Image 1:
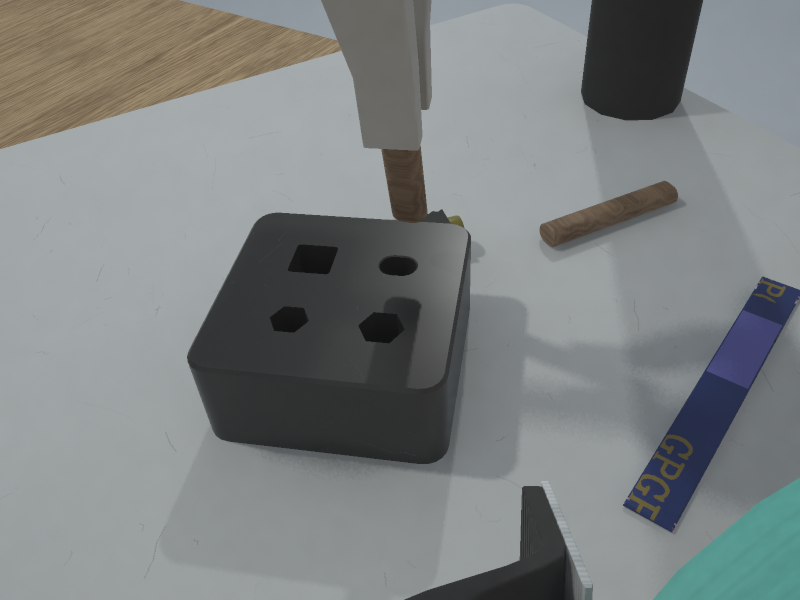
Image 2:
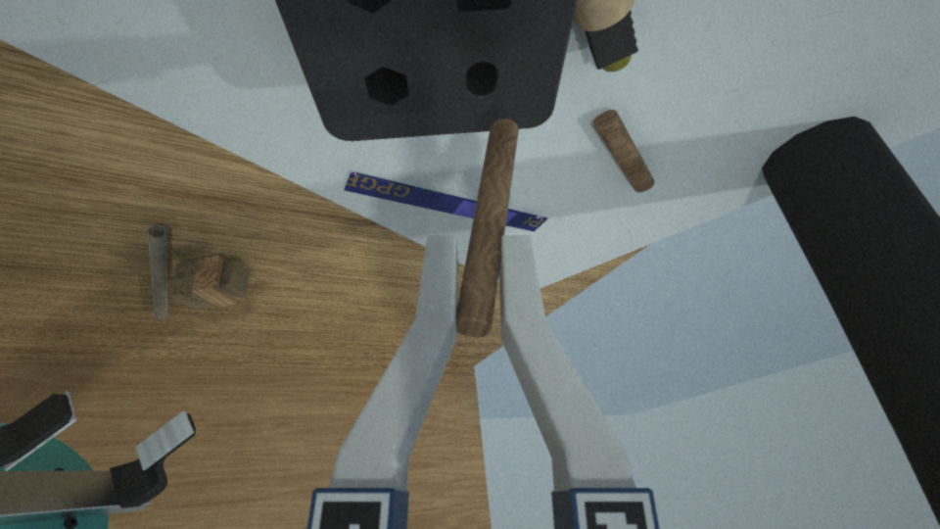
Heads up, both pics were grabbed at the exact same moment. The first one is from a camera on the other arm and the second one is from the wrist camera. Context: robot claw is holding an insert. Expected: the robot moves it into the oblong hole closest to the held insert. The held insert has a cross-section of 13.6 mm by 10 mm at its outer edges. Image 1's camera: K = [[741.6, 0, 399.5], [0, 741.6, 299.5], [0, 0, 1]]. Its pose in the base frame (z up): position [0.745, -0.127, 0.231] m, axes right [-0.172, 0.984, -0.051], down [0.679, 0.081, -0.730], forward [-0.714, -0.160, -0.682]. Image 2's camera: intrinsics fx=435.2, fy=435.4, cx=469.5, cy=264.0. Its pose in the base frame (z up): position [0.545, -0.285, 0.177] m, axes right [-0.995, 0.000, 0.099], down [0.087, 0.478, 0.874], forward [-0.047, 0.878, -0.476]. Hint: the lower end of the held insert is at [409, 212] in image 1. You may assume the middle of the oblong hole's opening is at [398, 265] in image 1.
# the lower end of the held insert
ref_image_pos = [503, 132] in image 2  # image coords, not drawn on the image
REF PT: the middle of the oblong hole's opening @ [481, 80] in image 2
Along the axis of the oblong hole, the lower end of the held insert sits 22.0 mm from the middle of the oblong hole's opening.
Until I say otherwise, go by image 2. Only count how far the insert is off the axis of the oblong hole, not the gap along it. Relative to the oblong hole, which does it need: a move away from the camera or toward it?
toward
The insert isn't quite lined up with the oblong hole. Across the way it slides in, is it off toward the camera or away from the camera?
away
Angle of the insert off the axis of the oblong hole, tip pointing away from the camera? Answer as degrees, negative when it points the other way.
3
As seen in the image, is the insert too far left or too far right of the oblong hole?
Too far right
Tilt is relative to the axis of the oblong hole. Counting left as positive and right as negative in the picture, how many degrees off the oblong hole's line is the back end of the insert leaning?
14°
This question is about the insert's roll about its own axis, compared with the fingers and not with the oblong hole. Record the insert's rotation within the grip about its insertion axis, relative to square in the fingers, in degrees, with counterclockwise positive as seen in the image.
-7°
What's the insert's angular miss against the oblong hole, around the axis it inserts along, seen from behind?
7 degrees clockwise
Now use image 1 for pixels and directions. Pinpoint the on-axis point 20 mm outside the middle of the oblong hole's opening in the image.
[395, 224]
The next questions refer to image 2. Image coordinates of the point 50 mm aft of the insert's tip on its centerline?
[484, 252]
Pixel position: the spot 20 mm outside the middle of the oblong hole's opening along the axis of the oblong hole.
[488, 119]
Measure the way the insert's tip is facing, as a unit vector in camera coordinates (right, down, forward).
[0.15, -0.86, 0.48]
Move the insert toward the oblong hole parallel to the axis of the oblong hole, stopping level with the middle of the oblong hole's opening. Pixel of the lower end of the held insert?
[495, 90]
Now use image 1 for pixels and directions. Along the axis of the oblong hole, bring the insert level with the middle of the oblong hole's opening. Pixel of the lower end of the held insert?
[412, 257]
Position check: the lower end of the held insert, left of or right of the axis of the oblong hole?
right
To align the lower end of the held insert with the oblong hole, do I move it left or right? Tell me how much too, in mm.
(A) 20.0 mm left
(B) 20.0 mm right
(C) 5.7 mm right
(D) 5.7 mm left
D
